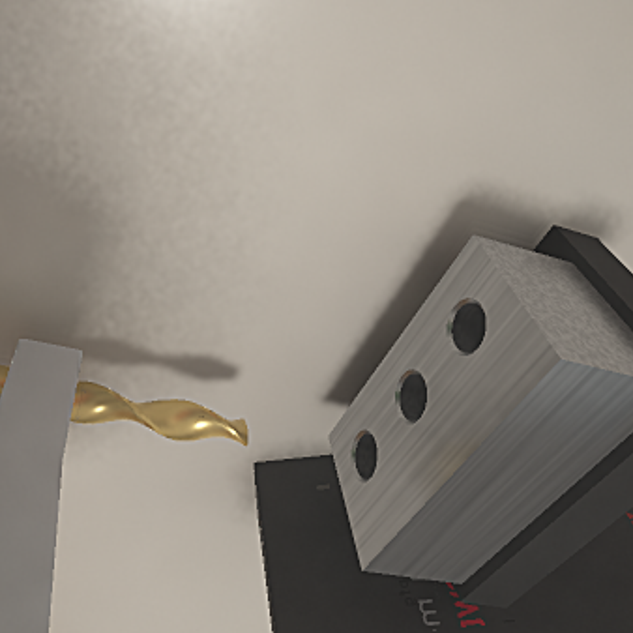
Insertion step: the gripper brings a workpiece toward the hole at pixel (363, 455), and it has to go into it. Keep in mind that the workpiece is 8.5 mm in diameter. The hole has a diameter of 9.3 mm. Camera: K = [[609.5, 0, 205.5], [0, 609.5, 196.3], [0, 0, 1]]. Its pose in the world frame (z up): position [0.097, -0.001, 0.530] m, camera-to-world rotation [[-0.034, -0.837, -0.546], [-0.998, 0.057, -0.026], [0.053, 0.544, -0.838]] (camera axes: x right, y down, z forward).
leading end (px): (244, 432)
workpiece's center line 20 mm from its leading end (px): (157, 415)
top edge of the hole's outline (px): (365, 432)
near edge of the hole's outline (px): (375, 457)
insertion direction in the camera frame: [0.94, 0.25, 0.22]
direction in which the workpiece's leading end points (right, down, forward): [0.95, 0.25, 0.18]
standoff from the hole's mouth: 0.024 m
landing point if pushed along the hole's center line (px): (339, 449)

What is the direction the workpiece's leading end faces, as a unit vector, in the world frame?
[-0.34, -0.94, 0.03]

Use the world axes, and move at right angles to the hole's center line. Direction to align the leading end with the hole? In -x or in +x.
+x

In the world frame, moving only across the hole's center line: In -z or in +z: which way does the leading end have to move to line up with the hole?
+z

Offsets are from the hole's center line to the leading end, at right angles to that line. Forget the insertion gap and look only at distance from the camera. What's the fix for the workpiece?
Move it toward the camera.

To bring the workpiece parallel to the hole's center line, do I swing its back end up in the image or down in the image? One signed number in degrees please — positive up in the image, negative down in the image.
0

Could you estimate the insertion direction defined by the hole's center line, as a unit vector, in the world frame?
[-0.37, -0.93, 0.00]
